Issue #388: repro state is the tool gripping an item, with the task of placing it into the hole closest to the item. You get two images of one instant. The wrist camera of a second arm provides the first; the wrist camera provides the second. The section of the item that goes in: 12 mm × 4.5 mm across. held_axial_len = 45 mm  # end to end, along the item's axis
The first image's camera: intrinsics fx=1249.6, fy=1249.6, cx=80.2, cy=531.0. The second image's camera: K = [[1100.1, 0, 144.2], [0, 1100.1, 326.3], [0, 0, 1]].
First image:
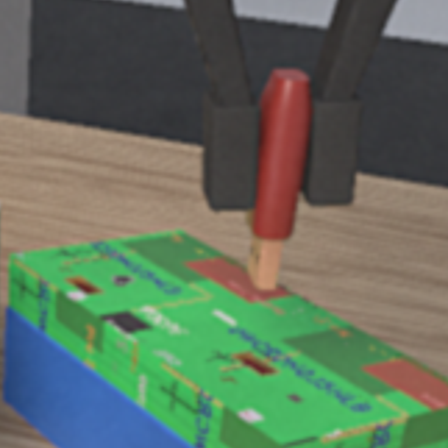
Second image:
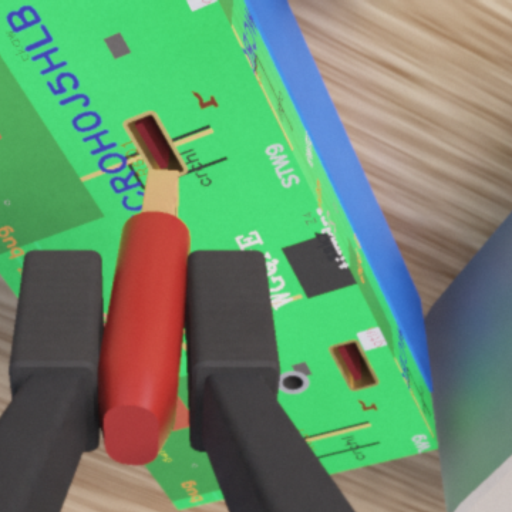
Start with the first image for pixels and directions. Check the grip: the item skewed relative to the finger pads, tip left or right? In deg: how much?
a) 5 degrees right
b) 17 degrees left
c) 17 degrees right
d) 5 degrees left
d
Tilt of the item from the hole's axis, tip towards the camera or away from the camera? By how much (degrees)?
0 degrees
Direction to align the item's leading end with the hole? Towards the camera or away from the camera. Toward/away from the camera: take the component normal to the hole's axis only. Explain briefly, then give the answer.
The first image: tip at [261, 280], hole at [255, 363]
The second image: tip at [163, 202], hole at [155, 147]
Let g be the gap along the axis, d the offset away from the first image's camera, and s the offset to the right in the first image
s ≈ -1.4 mm
In the first image it looks 19.1 mm out along the axis: 0.91 g + 0.4 d = 19.1
In the second image it looks 7.8 mm out along the axis: 0.56 g + 0.82 d - 0.1 s = 7.8
Solving: g = 24.1 mm, d = -7.1 mm
Answer: away
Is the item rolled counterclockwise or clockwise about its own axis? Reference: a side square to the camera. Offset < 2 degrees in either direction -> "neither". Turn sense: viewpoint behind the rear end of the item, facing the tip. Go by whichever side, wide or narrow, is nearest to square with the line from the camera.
counterclockwise
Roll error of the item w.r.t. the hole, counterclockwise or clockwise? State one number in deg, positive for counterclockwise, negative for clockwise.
-27
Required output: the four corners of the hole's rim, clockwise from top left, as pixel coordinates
[232, 355], [247, 352], [278, 372], [262, 375]
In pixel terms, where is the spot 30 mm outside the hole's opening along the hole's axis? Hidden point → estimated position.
[272, 245]
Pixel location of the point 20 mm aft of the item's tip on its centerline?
[273, 194]
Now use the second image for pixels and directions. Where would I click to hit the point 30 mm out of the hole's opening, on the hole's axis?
[138, 262]
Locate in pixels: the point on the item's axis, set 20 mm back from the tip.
[150, 292]
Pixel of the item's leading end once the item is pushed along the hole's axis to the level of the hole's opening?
[174, 113]
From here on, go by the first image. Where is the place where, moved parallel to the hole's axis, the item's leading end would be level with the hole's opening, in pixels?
[247, 375]
